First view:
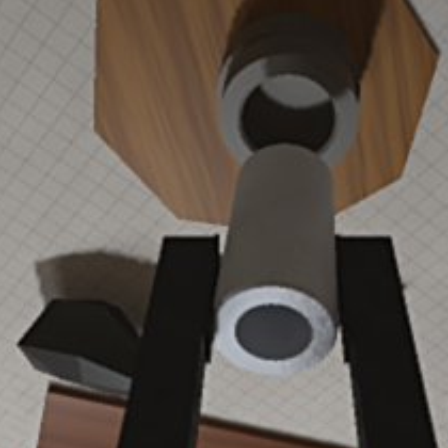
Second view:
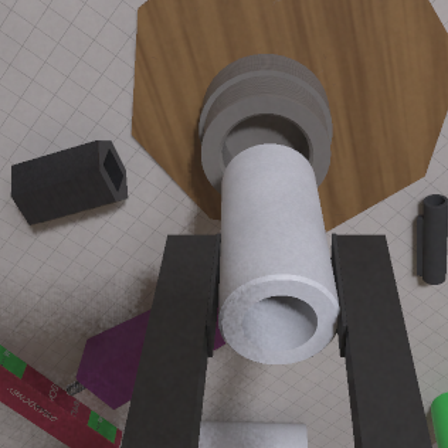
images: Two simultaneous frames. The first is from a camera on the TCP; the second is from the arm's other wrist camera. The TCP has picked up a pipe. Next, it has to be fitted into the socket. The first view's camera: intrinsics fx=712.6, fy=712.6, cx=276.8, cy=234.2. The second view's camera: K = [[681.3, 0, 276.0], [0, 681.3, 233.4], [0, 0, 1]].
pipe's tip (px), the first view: (285, 187)
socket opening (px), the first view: (288, 121)
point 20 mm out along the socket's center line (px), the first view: (288, 152)
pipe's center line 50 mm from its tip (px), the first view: (276, 301)
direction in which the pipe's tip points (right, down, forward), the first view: [0.05, -0.58, 0.81]
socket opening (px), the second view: (266, 156)
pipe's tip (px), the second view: (268, 185)
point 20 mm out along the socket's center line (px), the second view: (266, 187)
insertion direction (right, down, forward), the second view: [-0.02, -0.58, 0.81]
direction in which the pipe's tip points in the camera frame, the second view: [-0.05, -0.58, 0.81]
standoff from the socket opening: 29.1 mm
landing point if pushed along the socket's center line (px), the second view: (268, 139)
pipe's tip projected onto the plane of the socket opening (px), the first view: (285, 139)

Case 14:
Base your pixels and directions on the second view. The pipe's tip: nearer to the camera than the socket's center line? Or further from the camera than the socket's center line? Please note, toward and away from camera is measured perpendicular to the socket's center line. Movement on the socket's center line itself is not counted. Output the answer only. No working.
nearer

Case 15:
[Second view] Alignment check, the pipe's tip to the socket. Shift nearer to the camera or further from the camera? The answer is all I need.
further

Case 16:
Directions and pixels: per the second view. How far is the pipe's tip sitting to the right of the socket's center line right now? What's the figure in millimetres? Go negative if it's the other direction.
+0.9

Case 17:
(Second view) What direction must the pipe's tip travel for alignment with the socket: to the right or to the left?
left

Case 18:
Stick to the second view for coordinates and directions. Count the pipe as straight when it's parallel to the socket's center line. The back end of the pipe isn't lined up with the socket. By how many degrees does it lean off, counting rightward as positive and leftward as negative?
+2°

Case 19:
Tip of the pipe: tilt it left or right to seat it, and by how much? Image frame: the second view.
Right by 2°

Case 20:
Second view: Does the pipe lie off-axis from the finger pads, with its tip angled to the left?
yes

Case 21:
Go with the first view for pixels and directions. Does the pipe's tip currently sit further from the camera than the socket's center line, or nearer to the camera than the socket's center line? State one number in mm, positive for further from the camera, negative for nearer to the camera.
+6.5
